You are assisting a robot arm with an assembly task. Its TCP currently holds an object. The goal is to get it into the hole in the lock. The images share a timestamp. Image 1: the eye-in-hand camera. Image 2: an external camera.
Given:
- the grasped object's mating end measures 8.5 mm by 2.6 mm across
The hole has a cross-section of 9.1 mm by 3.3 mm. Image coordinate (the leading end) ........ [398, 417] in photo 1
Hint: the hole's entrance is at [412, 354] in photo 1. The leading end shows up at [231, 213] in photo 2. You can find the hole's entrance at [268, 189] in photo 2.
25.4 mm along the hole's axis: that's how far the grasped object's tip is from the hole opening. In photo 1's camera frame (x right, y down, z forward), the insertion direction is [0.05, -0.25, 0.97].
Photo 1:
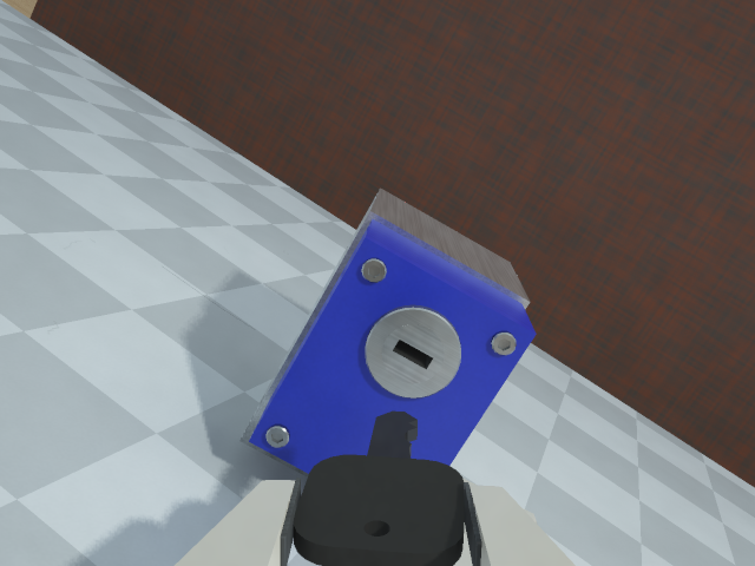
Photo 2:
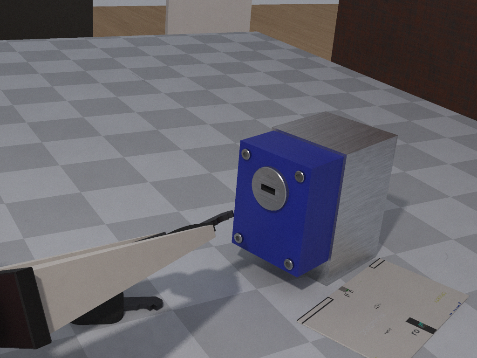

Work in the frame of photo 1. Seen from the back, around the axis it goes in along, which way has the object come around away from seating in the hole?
Counterclockwise
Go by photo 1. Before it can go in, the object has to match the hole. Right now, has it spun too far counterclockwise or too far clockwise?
counterclockwise
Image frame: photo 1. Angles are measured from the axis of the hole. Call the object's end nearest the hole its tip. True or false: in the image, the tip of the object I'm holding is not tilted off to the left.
True
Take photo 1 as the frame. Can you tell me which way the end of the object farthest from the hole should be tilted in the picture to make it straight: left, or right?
Right
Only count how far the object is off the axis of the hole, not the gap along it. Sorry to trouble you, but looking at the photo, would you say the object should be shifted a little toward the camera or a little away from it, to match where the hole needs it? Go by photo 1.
toward
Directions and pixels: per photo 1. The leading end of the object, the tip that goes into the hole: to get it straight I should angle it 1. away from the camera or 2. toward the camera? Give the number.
1
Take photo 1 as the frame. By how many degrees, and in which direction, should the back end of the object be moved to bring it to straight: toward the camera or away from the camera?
4°, toward the camera
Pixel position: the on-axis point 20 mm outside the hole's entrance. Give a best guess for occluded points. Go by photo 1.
[411, 386]
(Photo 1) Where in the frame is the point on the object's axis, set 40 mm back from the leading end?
[376, 538]
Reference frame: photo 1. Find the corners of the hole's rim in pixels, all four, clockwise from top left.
[399, 339], [433, 358], [426, 369], [392, 350]
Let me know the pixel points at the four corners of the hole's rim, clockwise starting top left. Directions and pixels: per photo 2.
[261, 183], [275, 189], [274, 195], [260, 189]
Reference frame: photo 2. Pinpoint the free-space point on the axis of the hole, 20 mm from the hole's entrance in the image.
[240, 200]
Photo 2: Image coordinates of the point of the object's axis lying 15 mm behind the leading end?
[208, 224]
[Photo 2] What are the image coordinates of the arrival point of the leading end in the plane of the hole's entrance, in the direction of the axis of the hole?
[267, 198]
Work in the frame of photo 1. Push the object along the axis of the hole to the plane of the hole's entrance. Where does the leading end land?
[401, 372]
